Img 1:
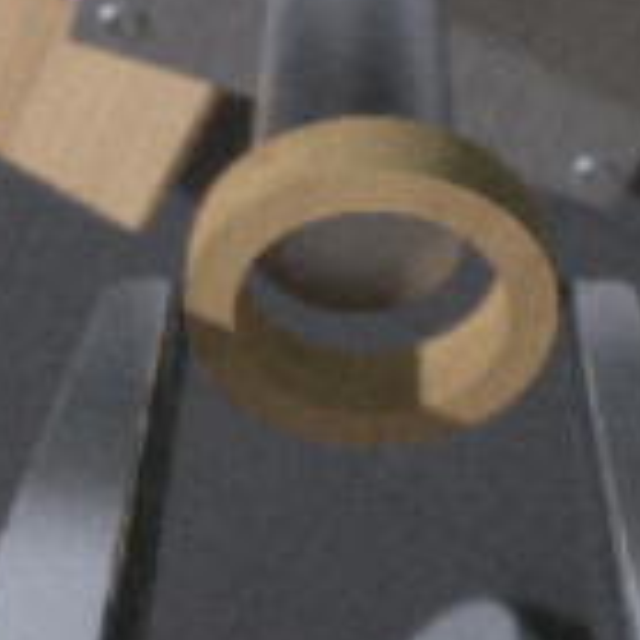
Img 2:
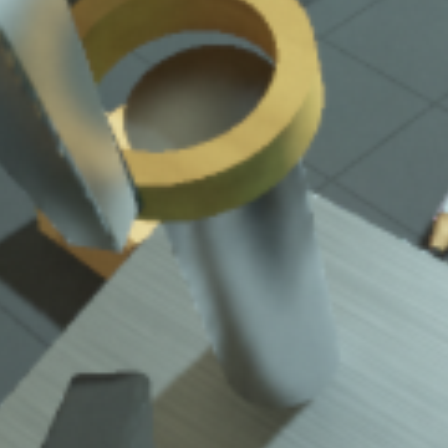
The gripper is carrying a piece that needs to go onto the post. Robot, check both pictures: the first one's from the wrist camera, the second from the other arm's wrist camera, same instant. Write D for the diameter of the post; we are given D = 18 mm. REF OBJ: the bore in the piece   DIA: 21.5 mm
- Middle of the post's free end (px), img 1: (354, 232)
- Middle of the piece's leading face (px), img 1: (370, 257)
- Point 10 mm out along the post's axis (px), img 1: (353, 321)
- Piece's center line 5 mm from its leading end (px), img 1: (371, 301)
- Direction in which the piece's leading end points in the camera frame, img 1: [0.00, -0.52, 0.85]
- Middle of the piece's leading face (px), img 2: (185, 108)
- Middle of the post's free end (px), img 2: (205, 108)
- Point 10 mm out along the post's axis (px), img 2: (185, 44)
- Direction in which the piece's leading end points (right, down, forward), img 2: [0.13, 0.47, 0.88]
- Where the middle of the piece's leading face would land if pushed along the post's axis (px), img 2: (188, 116)
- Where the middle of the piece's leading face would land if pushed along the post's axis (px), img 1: (370, 246)
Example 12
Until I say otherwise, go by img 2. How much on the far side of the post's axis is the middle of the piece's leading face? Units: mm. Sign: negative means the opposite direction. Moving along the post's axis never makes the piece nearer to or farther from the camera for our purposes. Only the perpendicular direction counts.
-0.3
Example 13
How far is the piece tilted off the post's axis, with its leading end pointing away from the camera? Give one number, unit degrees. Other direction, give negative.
0
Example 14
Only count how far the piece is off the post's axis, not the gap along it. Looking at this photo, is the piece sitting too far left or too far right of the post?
It's sitting too far left.
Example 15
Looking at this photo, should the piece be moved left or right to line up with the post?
It should be moved right.
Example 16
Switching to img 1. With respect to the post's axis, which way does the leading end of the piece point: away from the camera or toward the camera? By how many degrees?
0°
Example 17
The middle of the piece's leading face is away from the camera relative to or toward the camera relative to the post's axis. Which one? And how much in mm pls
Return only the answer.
Away, 1.5 mm
